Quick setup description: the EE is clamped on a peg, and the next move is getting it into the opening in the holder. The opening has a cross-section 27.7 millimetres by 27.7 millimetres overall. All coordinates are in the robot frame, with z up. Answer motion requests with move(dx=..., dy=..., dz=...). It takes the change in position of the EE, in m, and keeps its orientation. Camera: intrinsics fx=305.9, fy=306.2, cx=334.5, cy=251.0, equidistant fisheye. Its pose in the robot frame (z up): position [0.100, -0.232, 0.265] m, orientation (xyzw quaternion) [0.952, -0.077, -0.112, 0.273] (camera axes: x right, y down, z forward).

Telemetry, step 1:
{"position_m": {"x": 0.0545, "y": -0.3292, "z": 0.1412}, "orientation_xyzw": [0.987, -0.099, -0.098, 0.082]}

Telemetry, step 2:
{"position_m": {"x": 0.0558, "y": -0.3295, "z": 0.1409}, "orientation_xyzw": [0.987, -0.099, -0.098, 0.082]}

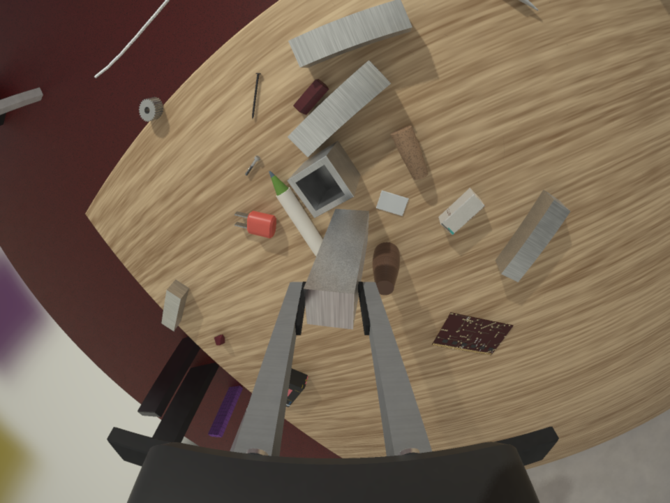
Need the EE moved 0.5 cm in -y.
move(dx=0.0000, dy=-0.0050, dz=0.0000)

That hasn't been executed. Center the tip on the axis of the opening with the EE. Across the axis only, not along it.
move(dx=-0.0217, dy=0.0264, dz=0.0000)

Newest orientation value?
[0.987, -0.099, -0.098, 0.082]
